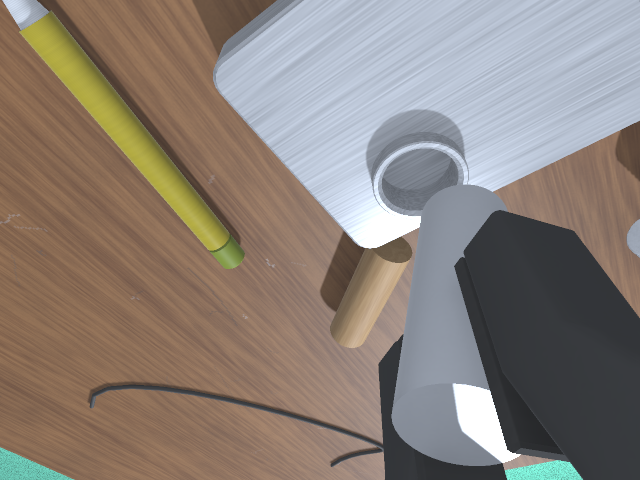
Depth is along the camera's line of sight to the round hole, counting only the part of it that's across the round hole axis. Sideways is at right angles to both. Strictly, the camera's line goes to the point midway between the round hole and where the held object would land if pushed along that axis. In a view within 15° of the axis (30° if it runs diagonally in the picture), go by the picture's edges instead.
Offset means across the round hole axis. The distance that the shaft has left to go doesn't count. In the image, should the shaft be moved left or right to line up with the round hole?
Left
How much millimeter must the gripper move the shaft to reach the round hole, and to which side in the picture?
8 mm to the left
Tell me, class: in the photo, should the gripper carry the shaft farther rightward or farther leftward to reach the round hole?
It should carry it farther leftward.
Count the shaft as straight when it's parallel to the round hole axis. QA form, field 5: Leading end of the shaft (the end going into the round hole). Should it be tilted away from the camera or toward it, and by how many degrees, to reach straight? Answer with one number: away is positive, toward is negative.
-10.6°
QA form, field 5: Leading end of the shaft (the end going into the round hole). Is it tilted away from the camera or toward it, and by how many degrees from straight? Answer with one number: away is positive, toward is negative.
10.6°
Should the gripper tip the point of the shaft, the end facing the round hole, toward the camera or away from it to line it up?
Toward the camera
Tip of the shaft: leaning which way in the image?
Right
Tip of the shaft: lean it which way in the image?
Left
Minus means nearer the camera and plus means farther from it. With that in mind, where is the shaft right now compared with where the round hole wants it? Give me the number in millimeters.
-10 mm
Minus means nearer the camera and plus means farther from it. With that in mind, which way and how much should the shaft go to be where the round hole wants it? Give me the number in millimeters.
+10 mm
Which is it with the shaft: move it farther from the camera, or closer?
Move it farther from the camera, 10 mm.
